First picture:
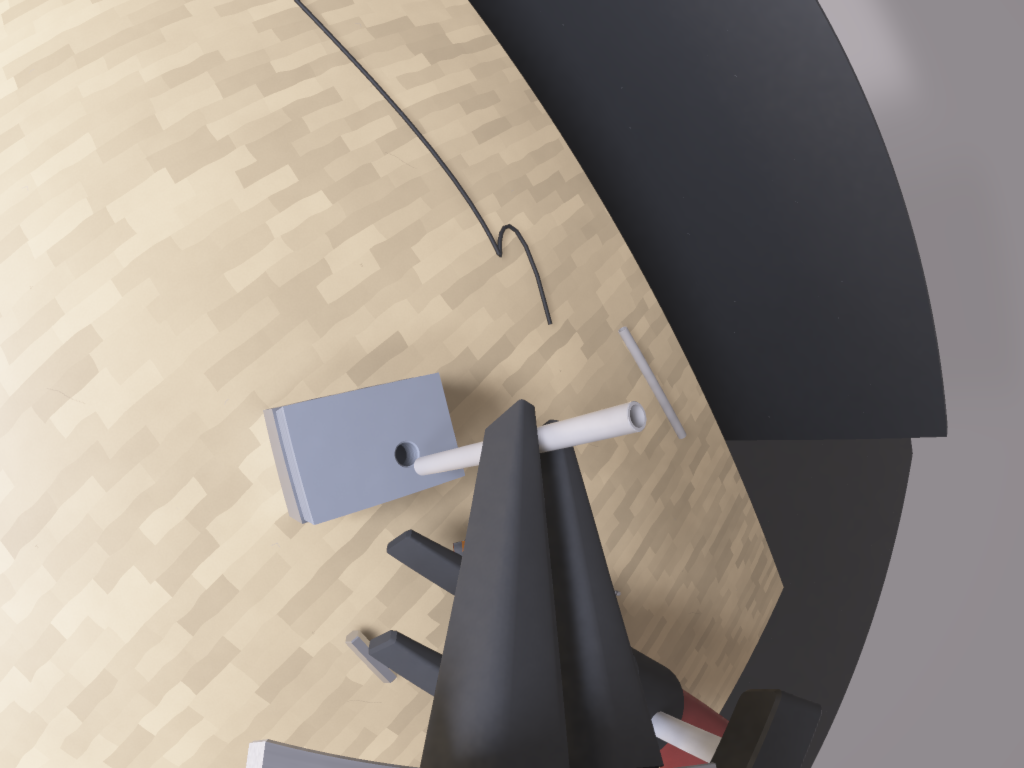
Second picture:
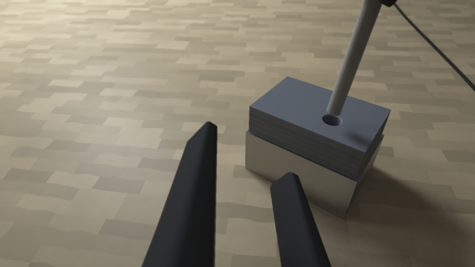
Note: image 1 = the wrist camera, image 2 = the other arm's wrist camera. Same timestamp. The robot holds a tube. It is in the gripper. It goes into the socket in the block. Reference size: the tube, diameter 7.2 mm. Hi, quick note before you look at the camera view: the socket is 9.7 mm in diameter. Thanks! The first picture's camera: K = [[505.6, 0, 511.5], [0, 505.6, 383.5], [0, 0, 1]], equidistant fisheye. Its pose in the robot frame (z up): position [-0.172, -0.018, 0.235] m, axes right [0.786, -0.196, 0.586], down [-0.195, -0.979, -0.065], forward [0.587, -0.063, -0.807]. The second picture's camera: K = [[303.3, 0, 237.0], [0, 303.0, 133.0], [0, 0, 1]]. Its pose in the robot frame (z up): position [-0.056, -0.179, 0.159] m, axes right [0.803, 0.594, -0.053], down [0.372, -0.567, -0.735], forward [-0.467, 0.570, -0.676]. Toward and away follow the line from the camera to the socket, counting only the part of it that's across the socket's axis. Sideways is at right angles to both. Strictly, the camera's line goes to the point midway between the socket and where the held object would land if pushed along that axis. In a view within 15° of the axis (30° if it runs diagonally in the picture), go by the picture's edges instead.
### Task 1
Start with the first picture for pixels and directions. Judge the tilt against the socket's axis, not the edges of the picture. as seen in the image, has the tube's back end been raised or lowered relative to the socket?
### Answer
it's been raised.
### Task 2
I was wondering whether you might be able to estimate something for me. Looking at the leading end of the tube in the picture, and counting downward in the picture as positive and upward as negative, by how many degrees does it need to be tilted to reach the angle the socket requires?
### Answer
-5°
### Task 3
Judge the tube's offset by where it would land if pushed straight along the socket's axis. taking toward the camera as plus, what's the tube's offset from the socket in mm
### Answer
-2.4 mm
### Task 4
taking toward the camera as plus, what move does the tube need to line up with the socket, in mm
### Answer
+2.4 mm
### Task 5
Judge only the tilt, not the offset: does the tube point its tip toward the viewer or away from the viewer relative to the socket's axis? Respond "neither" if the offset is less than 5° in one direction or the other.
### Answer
neither
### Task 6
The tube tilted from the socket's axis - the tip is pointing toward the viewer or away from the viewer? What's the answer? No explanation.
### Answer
Toward
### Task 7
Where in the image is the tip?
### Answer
[422, 466]
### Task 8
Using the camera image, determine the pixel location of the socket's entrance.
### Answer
[407, 454]
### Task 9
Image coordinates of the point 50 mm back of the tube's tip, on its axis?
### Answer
[498, 449]
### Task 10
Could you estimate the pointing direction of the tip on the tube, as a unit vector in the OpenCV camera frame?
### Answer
[-0.61, 0.24, 0.76]
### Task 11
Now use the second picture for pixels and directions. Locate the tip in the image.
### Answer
[333, 111]
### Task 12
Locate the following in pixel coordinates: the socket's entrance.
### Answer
[332, 119]
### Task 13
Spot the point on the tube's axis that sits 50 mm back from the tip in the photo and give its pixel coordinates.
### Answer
[369, 11]
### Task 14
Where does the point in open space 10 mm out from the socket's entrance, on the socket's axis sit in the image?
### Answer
[335, 104]
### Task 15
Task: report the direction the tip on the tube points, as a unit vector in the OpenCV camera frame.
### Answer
[-0.11, 0.78, 0.61]
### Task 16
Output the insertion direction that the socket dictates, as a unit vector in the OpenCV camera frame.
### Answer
[0.00, 0.78, 0.63]
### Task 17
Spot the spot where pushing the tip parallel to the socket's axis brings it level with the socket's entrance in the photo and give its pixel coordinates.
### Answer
[330, 125]
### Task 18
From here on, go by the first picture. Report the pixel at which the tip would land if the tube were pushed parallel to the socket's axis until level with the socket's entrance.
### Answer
[413, 466]
